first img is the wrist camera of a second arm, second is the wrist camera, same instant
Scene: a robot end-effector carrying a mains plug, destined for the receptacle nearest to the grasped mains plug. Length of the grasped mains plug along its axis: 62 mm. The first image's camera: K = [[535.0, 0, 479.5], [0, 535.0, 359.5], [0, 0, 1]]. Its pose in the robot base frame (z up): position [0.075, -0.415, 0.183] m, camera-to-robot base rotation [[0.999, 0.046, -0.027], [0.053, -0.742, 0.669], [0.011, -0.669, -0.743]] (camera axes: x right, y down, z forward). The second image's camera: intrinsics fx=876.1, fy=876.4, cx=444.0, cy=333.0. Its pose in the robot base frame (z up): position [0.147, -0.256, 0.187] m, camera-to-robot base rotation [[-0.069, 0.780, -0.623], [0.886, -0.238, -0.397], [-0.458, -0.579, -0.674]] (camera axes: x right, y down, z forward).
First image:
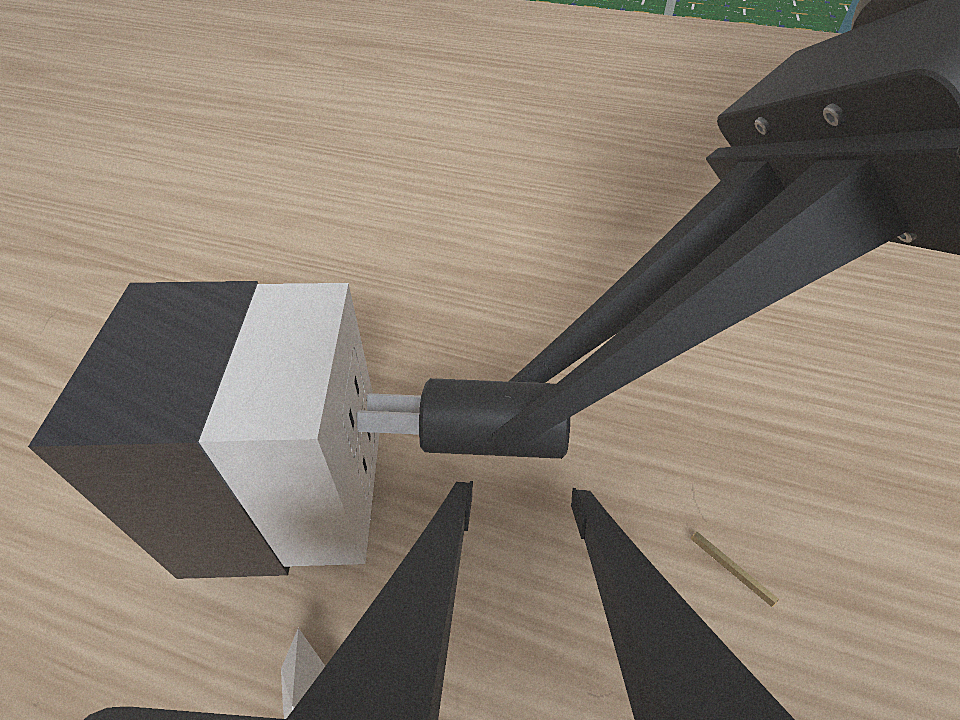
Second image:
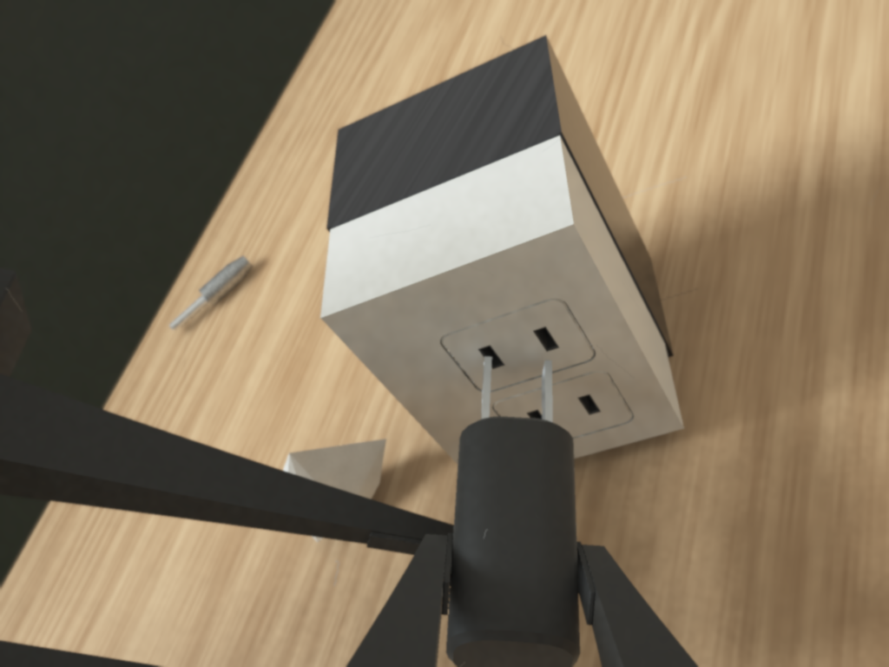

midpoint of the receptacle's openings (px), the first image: (354, 402)
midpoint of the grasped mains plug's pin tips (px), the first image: (362, 411)
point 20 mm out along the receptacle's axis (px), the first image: (419, 400)
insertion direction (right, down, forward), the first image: [-1.00, 0.02, -0.03]
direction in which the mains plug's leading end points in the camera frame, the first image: [-1.00, -0.04, 0.02]
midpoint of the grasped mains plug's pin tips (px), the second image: (517, 366)
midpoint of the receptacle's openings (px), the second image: (518, 348)
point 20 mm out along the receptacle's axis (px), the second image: (525, 425)
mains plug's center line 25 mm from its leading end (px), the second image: (515, 468)
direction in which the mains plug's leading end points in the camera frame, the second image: [0.07, -0.78, 0.63]
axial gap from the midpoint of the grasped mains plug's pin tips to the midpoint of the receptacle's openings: 0.0022 m
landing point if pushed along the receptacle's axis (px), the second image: (516, 358)
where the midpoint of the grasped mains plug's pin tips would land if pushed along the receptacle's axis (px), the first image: (355, 412)
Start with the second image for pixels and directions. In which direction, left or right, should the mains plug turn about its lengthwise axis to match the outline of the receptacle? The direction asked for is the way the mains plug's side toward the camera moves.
left
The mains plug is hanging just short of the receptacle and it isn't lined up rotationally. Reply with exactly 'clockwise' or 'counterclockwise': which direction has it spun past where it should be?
clockwise
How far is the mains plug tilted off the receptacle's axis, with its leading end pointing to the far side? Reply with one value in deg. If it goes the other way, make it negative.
-2
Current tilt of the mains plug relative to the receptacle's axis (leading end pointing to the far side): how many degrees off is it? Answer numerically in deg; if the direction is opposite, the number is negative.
-2
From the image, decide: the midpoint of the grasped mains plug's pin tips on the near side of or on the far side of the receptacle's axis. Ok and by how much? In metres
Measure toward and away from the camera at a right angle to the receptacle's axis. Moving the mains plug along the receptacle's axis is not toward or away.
far side, 0.0032 m
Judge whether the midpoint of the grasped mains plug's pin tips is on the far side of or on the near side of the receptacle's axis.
far side
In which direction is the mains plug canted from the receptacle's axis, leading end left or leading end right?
right
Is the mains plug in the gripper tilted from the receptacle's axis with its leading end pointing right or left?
right
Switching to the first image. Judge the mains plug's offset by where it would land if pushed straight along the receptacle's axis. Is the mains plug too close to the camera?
No.
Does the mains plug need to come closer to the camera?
Yes.
